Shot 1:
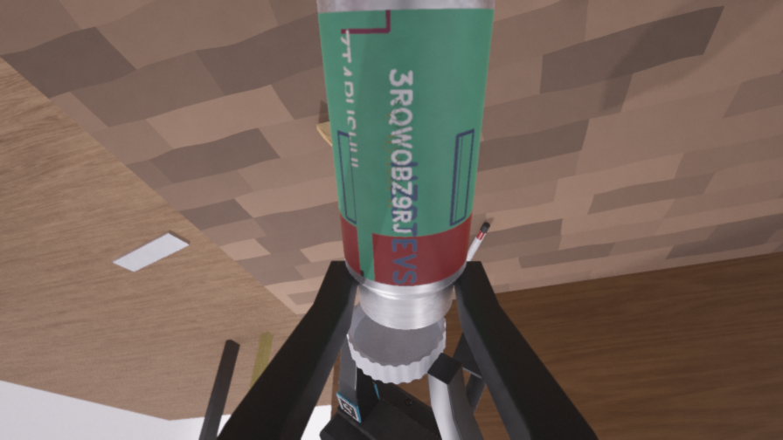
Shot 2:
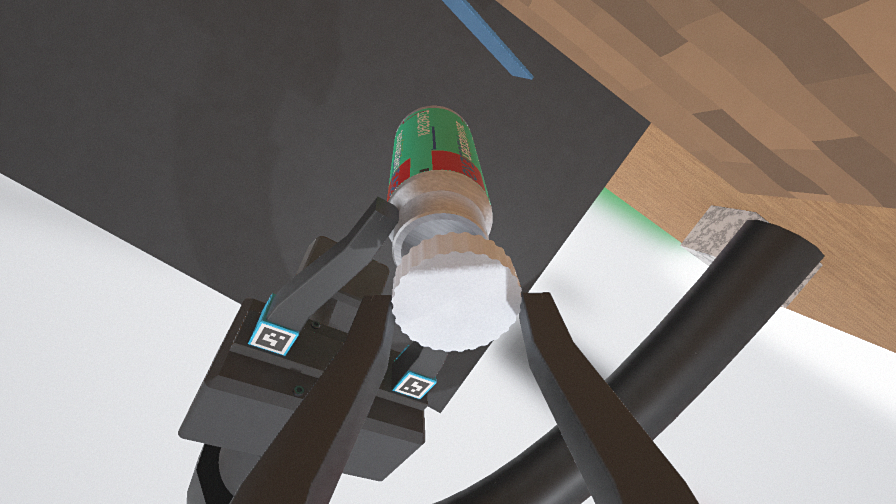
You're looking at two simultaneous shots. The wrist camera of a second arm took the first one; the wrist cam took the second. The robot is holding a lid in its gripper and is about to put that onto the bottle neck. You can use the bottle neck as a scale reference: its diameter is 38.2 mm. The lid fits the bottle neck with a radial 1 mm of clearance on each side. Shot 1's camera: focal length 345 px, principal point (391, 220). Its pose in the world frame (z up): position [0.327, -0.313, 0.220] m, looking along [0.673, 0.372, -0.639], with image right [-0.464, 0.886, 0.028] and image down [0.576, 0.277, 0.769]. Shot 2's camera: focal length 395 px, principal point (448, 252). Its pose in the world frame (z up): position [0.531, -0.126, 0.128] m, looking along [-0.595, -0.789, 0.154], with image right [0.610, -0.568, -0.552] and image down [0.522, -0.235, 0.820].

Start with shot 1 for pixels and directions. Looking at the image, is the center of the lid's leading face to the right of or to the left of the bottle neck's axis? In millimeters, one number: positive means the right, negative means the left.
-4
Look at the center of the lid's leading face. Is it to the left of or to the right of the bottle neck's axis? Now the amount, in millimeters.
left, 4 mm
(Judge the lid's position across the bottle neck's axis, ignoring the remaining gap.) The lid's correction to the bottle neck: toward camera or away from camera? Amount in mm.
Toward camera, 1 mm.
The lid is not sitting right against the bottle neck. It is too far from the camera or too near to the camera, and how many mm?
Too far from the camera, by 1 mm.
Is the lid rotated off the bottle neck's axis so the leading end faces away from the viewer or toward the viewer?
toward
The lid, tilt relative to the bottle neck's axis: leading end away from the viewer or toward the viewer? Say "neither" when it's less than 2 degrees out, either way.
toward
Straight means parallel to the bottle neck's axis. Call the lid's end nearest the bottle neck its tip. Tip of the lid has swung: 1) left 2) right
1
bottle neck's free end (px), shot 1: (405, 295)
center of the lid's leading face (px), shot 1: (395, 321)
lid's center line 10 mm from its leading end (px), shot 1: (397, 336)
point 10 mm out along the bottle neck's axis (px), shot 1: (405, 313)
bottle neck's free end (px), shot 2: (441, 253)
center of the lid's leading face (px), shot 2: (454, 284)
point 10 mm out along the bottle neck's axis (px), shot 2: (442, 270)
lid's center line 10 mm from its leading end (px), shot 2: (457, 302)
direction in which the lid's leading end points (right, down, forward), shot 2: [-0.06, -0.55, 0.84]
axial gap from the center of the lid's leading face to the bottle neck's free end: 16 mm
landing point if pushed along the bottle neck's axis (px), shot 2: (451, 256)
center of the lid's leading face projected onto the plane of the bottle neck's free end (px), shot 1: (395, 293)
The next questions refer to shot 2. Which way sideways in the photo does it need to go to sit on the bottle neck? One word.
left
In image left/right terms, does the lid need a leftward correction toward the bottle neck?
Yes
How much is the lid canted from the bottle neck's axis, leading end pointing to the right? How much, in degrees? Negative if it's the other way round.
-1
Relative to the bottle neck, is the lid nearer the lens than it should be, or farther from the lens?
Farther
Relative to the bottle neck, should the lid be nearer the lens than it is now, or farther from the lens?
Nearer
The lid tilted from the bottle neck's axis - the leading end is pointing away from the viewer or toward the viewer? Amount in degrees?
away, 5 degrees
